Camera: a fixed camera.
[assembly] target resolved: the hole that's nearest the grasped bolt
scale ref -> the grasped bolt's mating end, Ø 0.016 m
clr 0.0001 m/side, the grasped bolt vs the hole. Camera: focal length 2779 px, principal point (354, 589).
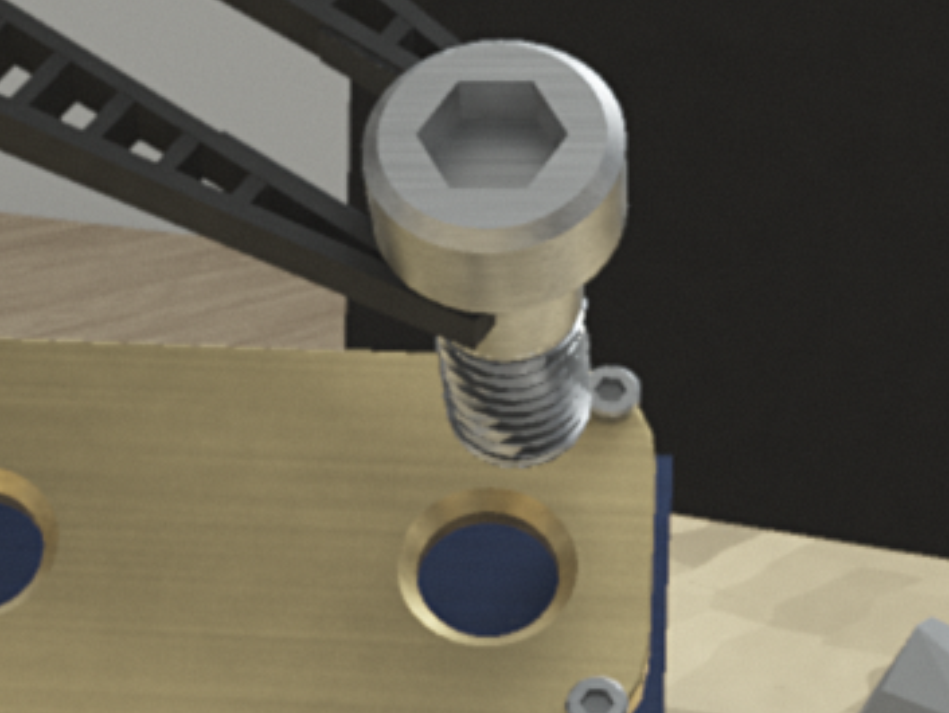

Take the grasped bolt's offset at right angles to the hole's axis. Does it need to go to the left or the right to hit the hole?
left
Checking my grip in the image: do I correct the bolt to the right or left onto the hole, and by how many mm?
Left, 3.7 mm
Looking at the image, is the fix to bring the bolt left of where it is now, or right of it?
The fix is to bring it left.
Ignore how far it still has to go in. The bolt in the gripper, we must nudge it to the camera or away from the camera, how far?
To the camera, 10.2 mm.
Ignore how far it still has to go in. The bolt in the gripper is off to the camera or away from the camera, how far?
Away from the camera, 10.2 mm.
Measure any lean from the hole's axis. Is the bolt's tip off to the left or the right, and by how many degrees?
The right, 2.8°
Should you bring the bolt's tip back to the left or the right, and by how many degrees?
The left, 2.8°
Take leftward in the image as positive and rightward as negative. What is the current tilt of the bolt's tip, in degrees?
-2.8°
